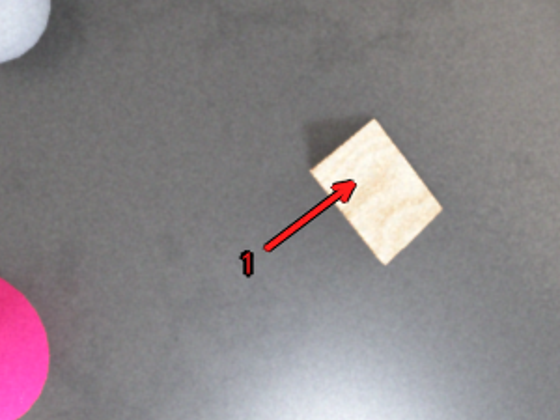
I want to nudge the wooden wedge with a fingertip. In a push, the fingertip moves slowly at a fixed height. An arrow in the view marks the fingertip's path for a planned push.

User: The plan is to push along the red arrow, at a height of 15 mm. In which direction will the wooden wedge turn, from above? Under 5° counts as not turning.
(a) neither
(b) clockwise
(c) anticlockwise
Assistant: b

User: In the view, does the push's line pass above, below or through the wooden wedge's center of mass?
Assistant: Above it

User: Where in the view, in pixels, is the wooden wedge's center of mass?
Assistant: [369, 196]

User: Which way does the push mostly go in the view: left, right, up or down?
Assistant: right

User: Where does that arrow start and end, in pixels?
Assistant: From [267, 248] to [351, 184]
